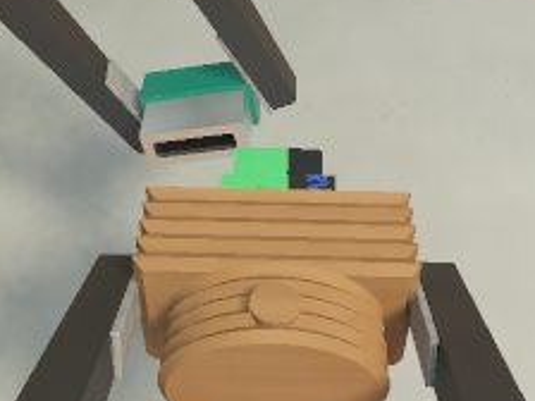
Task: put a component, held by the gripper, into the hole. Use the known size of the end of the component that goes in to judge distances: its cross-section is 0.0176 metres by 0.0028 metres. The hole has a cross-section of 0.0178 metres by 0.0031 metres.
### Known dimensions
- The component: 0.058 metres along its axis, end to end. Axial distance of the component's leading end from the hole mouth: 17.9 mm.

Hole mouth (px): [194, 145]
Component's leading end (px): [278, 153]
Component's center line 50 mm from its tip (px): [273, 353]
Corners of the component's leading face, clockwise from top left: [237, 147], [319, 149], [319, 159], [238, 157]
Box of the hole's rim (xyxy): [156, 135, 233, 155]
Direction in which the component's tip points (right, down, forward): [0.03, -0.68, 0.73]
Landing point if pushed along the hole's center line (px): [280, 101]

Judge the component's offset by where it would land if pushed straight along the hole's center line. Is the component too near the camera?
Yes

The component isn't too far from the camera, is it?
No, it isn't.

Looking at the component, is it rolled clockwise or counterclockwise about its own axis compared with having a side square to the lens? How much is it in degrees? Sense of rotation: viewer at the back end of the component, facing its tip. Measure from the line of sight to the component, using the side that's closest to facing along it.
0 degrees

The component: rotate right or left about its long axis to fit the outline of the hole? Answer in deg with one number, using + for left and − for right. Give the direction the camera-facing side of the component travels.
11

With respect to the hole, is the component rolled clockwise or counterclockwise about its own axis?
Clockwise

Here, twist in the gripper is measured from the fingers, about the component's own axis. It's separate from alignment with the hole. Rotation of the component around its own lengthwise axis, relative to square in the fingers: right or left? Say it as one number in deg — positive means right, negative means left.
0

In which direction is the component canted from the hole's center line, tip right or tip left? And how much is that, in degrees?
0 degrees
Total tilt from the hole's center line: 0 degrees
